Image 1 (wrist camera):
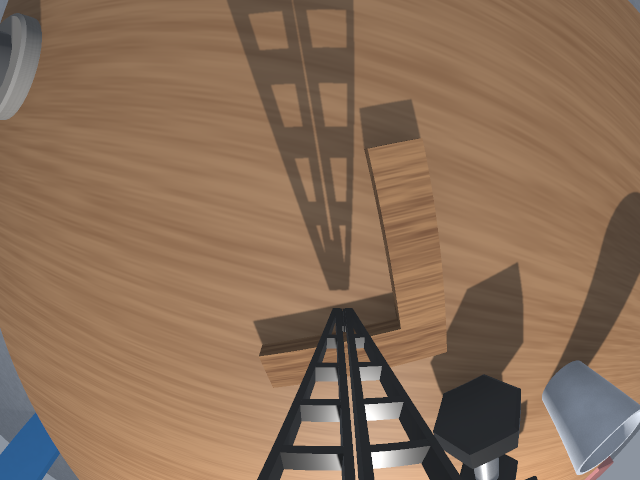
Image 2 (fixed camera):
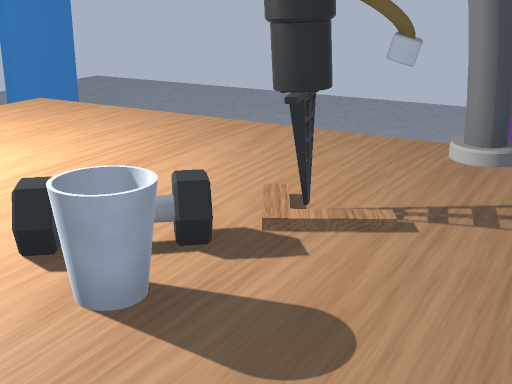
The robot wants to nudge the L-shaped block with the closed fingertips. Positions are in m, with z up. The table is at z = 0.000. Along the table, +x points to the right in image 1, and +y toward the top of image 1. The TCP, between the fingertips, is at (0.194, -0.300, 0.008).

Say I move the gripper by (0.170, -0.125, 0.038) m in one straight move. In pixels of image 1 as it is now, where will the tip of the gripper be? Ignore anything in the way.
(538, 445)

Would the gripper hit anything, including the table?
Yes
